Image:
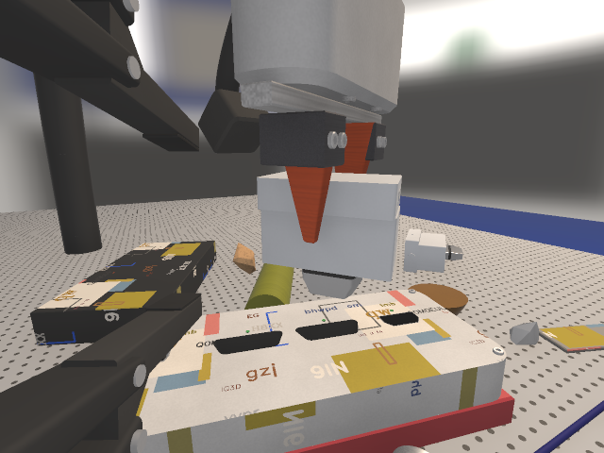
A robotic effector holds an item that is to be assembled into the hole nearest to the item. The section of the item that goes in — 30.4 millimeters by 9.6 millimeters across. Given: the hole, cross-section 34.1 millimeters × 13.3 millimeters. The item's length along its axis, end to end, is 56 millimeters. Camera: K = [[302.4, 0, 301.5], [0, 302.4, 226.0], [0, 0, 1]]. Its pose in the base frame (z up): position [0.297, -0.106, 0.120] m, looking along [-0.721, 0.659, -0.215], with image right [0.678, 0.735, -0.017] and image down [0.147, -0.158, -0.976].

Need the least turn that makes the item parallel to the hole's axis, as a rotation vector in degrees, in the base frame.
[-1, -3, 0]

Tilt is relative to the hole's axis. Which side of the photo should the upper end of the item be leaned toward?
The left.

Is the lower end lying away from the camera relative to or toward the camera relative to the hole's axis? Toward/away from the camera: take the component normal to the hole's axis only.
toward

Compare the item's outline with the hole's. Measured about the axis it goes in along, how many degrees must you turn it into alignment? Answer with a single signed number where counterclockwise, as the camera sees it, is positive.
+34 degrees

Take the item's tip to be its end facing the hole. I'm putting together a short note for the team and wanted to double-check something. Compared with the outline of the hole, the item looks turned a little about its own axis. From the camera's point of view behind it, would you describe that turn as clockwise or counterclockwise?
Clockwise

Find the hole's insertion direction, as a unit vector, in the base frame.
[0.00, 0.00, -1.00]

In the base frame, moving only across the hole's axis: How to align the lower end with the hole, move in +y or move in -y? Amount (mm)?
+y, 2.9 mm

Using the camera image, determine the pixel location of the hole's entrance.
[329, 329]

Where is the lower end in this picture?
[328, 293]

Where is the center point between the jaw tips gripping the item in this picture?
[331, 230]

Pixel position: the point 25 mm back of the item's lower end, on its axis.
[330, 244]

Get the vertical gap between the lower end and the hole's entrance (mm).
21.9 mm

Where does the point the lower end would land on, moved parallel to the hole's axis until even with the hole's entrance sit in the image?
[328, 333]

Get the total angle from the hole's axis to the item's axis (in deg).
3°
